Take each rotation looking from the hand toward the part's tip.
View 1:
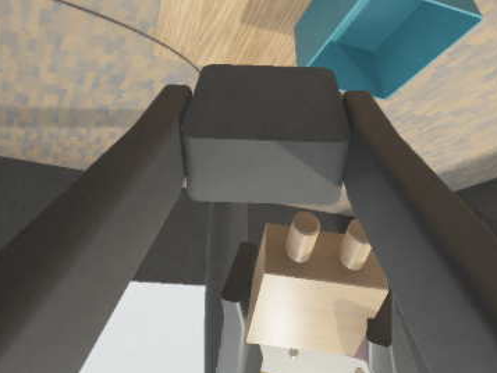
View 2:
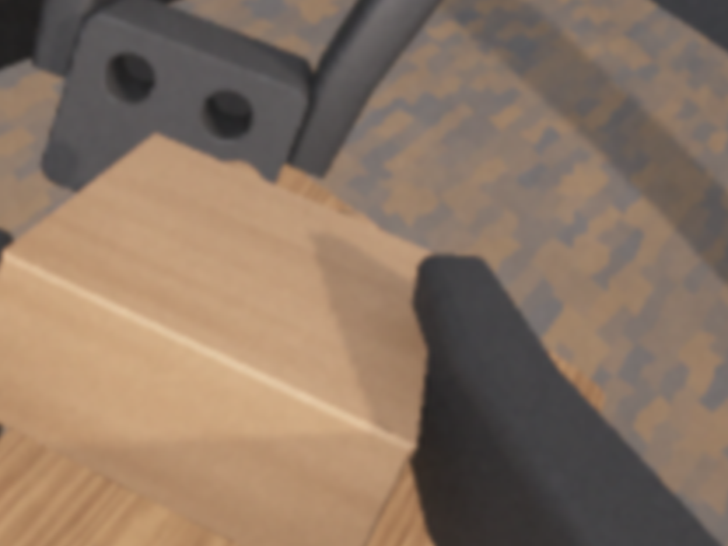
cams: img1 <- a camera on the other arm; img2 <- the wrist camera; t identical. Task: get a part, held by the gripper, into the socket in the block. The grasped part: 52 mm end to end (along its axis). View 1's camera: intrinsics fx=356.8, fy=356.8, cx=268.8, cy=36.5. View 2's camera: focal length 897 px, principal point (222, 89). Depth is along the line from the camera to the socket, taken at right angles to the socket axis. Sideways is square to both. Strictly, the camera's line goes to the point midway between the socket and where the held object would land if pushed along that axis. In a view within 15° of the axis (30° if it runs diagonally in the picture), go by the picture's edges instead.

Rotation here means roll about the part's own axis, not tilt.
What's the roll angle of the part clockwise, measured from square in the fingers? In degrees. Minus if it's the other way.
16
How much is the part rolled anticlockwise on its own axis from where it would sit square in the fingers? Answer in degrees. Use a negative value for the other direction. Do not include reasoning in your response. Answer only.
-16
